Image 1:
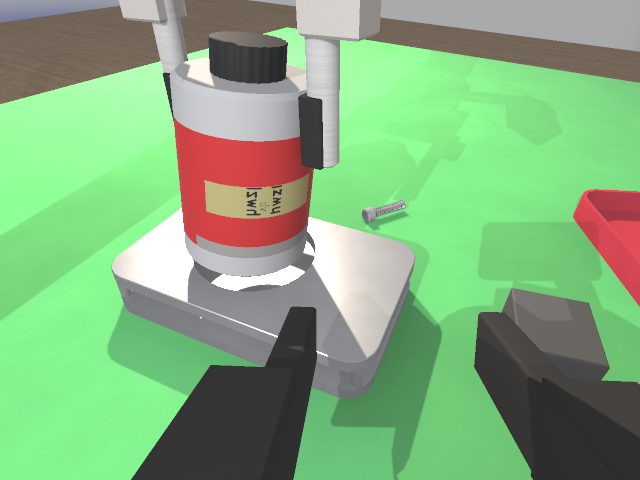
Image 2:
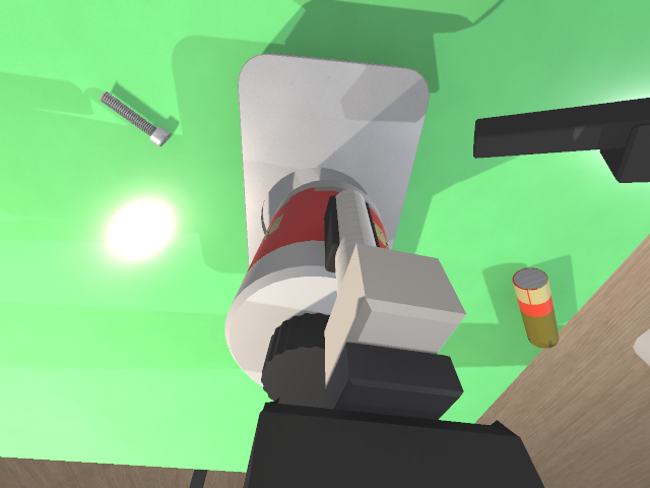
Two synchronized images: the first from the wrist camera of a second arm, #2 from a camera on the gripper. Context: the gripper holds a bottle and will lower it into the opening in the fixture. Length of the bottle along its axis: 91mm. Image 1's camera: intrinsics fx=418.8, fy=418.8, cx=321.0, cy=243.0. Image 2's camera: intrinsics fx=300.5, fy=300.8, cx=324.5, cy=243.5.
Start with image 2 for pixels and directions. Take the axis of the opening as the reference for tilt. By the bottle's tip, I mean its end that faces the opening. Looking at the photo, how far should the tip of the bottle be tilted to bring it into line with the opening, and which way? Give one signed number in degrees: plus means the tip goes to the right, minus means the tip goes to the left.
-4°
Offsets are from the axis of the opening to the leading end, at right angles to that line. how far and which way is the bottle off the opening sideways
5.1 mm right
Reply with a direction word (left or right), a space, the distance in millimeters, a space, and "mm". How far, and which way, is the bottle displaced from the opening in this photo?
right 5.1 mm
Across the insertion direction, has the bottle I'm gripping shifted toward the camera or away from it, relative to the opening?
It has shifted away from the camera.
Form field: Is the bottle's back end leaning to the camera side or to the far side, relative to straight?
The back end leans 4° to the camera side.
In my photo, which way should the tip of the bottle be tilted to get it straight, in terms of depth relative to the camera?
Toward the camera
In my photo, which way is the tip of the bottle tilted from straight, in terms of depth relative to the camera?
Away from the camera
